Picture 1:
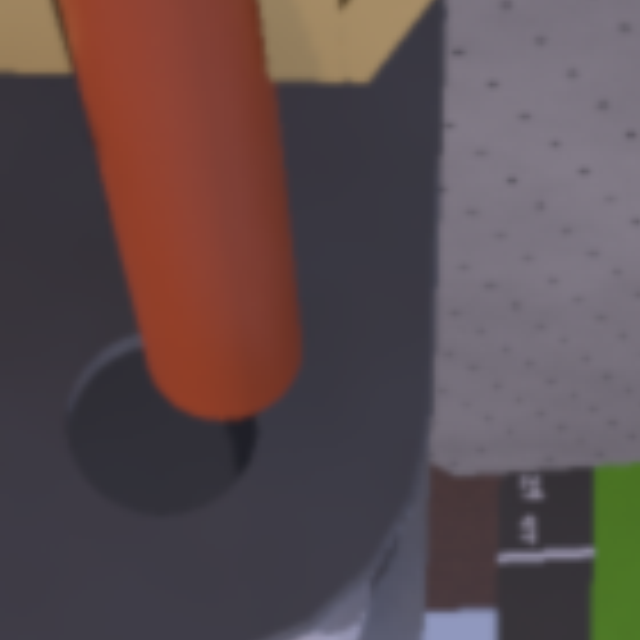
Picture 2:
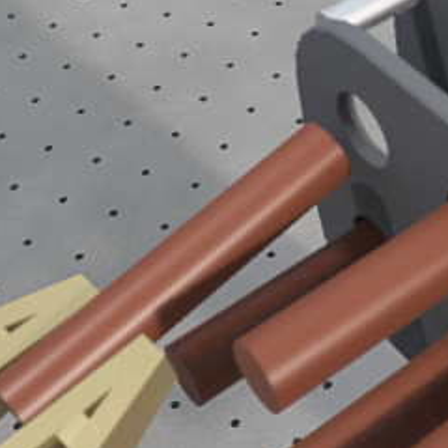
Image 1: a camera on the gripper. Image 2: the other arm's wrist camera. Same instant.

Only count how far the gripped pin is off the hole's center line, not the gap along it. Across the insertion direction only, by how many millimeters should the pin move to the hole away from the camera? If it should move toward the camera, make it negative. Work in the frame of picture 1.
-3.3 mm
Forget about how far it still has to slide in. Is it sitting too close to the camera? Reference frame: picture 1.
No
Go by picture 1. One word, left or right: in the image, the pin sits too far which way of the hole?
right
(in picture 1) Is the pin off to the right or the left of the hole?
It's off to the right.
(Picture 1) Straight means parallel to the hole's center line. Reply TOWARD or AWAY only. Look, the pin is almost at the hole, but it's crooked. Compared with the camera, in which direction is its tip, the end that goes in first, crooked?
TOWARD
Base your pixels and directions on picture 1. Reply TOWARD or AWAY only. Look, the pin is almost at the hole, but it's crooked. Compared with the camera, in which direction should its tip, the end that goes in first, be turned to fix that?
AWAY
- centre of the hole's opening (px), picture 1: (163, 422)
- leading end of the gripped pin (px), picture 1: (224, 348)
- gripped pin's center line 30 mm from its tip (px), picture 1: (174, 59)
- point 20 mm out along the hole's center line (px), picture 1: (155, 318)
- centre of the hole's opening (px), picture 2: (361, 129)
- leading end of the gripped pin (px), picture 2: (328, 149)
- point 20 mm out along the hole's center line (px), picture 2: (221, 212)
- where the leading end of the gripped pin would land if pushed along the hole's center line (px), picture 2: (349, 137)
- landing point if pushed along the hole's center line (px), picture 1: (224, 364)
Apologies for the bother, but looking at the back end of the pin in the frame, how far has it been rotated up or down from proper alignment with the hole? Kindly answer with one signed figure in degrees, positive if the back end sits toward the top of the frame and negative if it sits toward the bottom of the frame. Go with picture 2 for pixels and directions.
-9°
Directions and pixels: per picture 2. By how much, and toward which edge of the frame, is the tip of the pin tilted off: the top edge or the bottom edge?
9° toward the top edge
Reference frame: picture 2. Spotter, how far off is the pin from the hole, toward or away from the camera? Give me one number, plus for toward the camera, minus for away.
-4.8 mm
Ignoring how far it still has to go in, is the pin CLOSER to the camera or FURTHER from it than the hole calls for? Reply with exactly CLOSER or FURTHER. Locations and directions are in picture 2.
FURTHER
